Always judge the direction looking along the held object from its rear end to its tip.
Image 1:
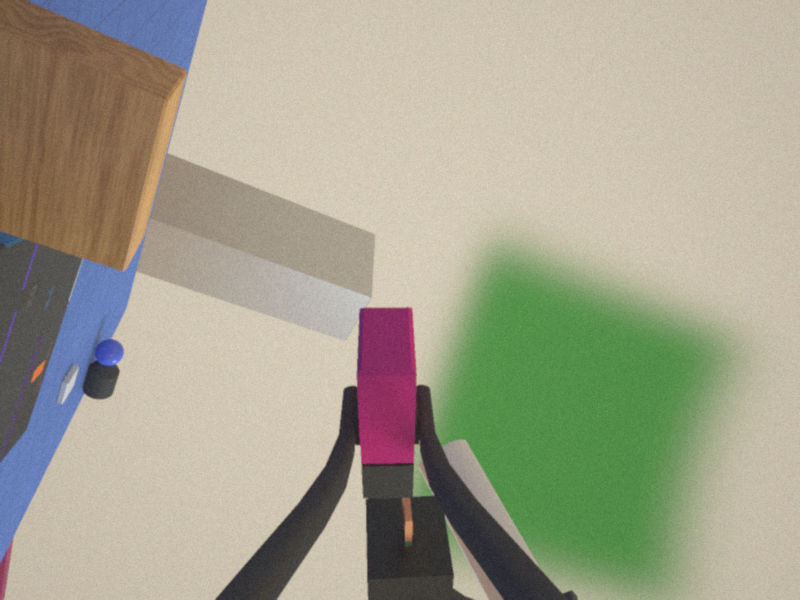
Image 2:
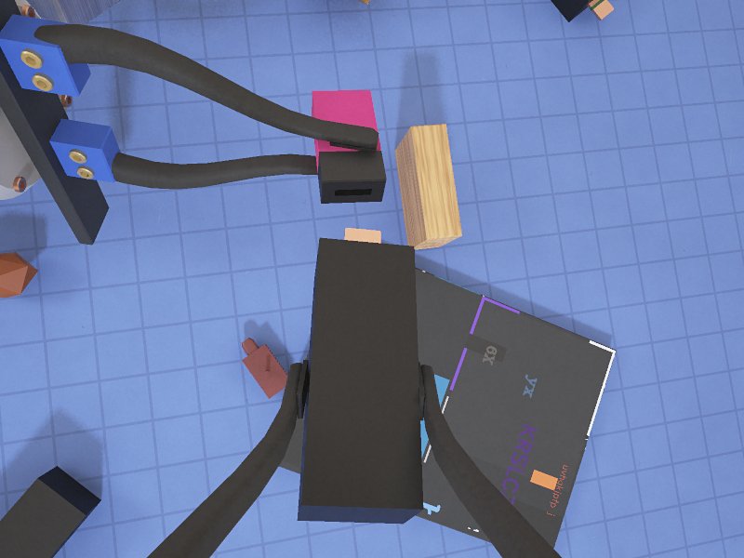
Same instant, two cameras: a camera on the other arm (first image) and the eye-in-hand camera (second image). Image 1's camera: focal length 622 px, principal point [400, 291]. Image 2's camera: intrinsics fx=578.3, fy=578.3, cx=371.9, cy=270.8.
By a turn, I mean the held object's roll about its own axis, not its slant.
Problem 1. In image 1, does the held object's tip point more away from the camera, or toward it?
Toward

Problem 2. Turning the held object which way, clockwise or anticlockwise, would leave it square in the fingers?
Anticlockwise
